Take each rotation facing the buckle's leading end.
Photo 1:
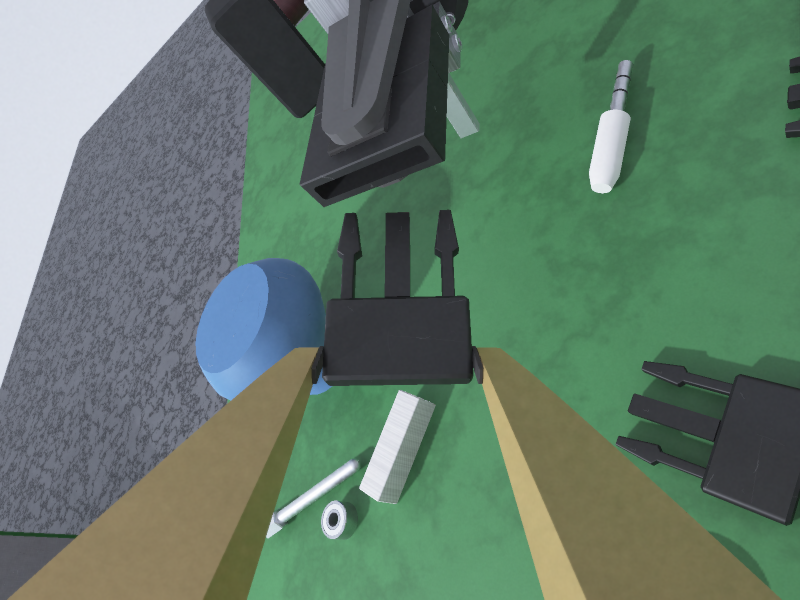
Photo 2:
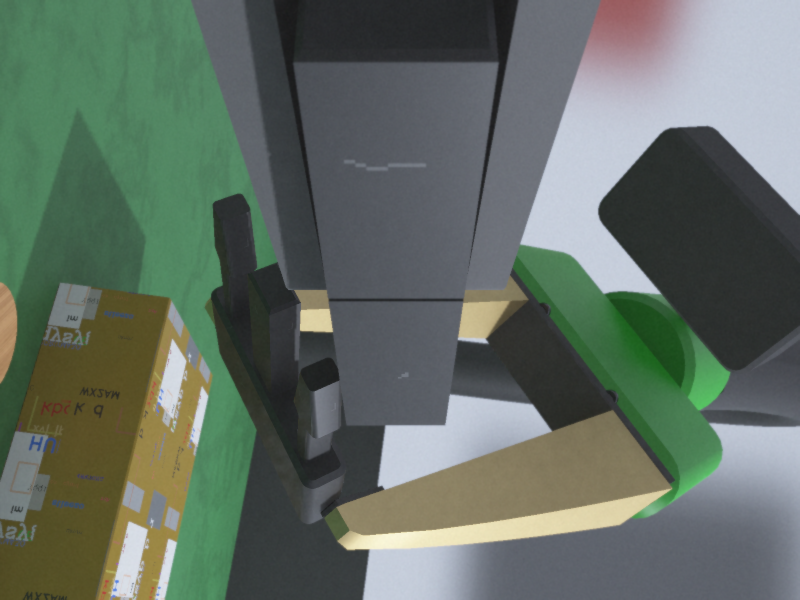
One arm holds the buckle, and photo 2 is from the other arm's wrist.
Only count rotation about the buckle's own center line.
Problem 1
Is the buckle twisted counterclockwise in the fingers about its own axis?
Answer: no
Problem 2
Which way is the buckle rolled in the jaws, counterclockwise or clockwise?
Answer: clockwise
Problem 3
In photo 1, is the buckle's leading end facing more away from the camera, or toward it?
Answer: away
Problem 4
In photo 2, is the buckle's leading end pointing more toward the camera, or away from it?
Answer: toward
